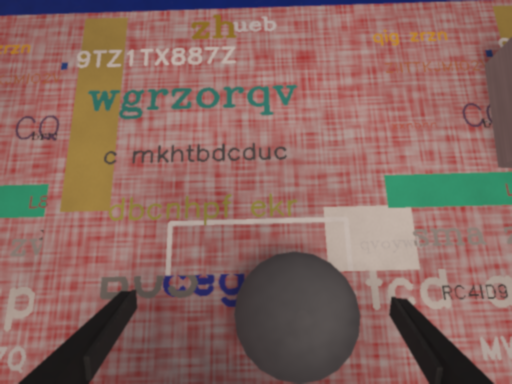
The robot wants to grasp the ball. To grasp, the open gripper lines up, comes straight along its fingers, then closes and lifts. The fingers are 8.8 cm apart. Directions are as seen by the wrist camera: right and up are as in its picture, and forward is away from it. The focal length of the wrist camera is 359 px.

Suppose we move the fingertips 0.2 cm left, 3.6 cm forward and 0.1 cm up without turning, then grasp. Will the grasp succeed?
No.
